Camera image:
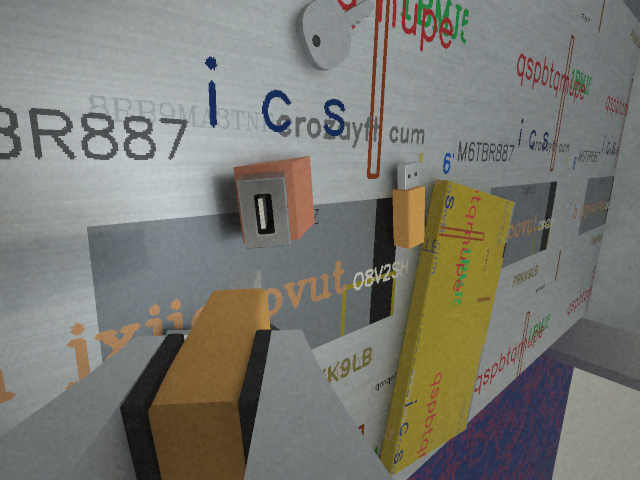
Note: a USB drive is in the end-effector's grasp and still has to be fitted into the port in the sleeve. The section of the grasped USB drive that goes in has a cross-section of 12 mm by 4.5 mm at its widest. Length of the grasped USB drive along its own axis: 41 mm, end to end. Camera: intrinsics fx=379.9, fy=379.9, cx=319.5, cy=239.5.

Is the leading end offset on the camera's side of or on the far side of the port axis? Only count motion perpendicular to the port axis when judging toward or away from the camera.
far side
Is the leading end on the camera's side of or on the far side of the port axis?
far side
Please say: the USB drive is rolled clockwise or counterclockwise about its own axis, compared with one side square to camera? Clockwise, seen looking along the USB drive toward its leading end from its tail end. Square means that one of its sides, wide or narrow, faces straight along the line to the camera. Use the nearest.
counterclockwise
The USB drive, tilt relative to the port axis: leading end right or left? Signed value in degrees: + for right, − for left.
3
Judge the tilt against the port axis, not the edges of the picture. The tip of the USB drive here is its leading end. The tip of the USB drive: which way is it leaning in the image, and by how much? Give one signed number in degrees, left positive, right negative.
-3°
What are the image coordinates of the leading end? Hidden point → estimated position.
[252, 294]
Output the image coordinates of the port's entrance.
[264, 214]
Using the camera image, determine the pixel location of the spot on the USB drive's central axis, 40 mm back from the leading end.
[202, 446]
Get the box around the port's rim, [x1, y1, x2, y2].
[253, 193, 275, 234]
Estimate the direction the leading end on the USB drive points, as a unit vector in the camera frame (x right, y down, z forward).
[-0.03, -0.30, 0.95]
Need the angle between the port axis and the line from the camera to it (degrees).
14 deg
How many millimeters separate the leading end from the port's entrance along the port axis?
Hard to tell when looking along the axis: about 36 to 49 mm. A look from the side would settle it.
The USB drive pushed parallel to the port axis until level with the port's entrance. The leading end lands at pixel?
[263, 239]
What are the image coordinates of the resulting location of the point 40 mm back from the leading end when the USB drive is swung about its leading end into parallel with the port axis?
[220, 445]
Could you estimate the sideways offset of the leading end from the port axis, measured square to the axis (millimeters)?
8 mm
